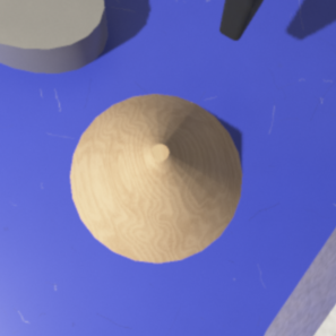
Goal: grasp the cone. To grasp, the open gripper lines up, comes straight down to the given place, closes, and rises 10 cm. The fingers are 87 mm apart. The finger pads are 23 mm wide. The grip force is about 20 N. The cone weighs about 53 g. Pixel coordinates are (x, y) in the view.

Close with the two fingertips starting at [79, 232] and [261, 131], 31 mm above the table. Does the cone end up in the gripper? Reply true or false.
false
